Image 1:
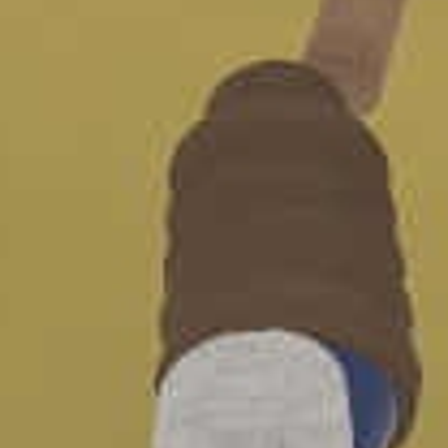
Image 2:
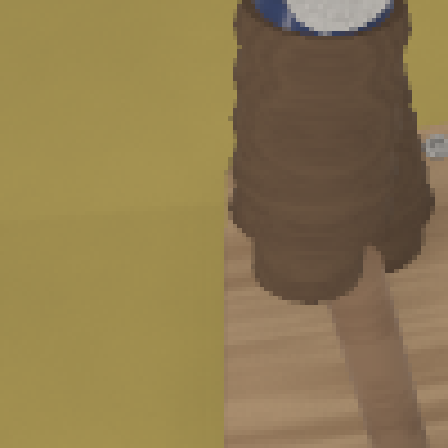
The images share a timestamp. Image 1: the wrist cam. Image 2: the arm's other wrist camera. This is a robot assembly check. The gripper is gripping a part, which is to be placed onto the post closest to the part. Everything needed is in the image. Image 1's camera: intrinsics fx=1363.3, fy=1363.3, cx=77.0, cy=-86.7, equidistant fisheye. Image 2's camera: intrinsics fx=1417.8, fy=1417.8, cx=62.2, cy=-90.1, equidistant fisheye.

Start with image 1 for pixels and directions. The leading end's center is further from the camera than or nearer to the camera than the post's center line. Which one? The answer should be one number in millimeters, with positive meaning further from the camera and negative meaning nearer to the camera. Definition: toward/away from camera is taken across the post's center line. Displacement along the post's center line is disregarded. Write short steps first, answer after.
Image 1: leading end at [276, 119], post at [337, 87]
Image 2: leading end at [307, 269], post at [350, 268]
Let g be the gap along the axis, d the offset away from image 1's camera, and s the offset to the right in image 1
s ≈ -4.1 mm
In image 1 it looks 4.0 mm out along the axis: 0.7 g + 0.71 d + 0.02 s = 4.0
In image 2 it looks 1.2 mm out along the axis: 0.62 g - 0.76 d - 0.21 s = 1.2
Solving: g = 3.4 mm, d = 2.4 mm
Final answer: 2.4
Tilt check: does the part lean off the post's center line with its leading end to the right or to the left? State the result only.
left
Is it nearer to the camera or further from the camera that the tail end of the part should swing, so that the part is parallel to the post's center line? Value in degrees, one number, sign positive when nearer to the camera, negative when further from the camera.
-14
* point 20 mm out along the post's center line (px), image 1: [279, 269]
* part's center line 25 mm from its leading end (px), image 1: [286, 326]
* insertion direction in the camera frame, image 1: [0.34, -0.58, 0.74]
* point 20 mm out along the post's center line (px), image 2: [316, 150]
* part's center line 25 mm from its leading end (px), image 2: [319, 75]
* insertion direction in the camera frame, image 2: [0.31, 0.77, 0.56]
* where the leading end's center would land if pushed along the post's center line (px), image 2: [313, 287]
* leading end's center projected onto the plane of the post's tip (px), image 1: [285, 91]
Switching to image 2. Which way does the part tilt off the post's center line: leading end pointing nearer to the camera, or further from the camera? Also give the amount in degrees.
nearer, 9 degrees
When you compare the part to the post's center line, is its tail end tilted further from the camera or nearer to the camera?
further
